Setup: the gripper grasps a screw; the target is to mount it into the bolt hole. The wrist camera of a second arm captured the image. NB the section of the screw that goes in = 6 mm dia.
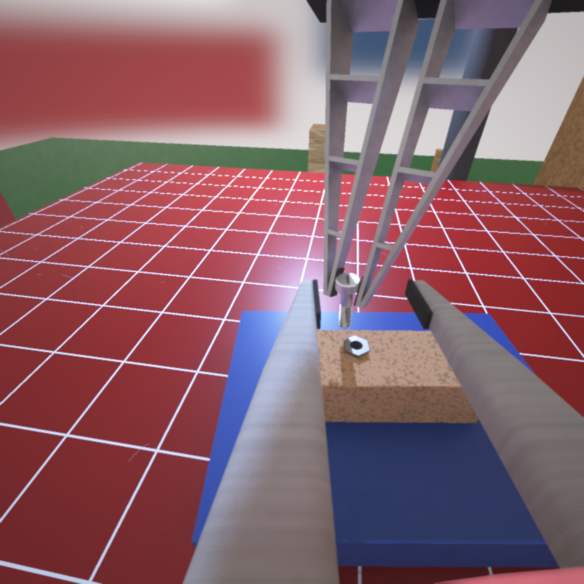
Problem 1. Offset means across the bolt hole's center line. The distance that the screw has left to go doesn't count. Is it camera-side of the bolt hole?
No.
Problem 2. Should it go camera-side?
Yes.
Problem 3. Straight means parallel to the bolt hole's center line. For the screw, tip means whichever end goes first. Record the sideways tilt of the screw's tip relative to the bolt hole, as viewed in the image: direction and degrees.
Right, 3°
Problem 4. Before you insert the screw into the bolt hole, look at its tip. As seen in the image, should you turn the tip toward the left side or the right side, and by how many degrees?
The left side, 3 degrees
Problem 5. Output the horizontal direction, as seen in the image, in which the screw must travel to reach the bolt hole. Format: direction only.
right
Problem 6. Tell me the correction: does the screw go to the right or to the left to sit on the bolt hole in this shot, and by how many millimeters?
To the right, 7.3 millimeters
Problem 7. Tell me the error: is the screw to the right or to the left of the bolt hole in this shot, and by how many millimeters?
To the left, 7.3 millimeters
